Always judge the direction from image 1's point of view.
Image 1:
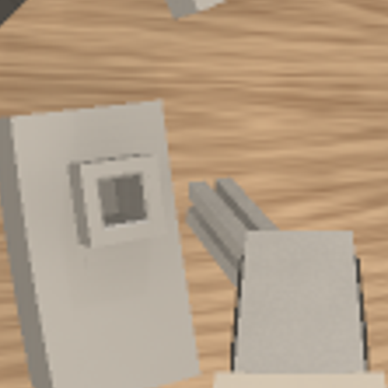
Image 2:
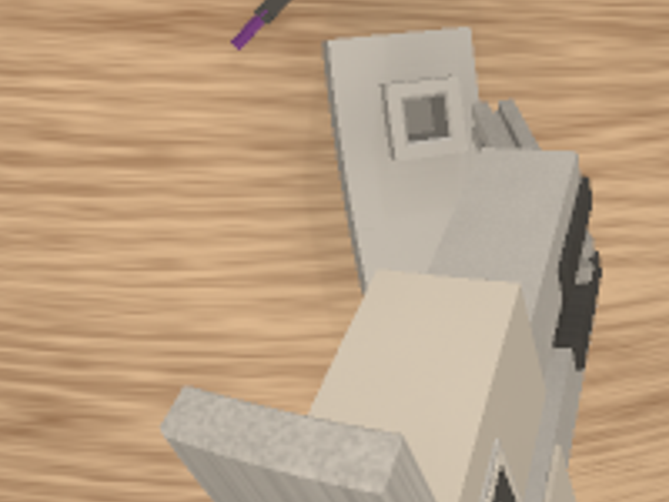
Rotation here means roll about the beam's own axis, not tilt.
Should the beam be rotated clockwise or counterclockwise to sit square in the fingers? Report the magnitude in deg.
8.5 deg counterclockwise
